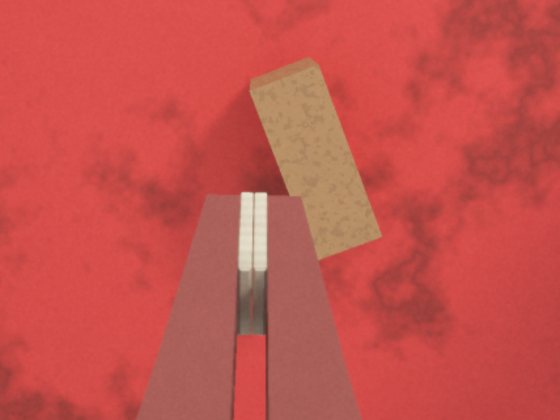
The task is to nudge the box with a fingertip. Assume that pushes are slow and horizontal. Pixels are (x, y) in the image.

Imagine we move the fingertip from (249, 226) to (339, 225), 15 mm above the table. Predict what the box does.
It slides, and turns counterclockwise by about 30° (seen from above).
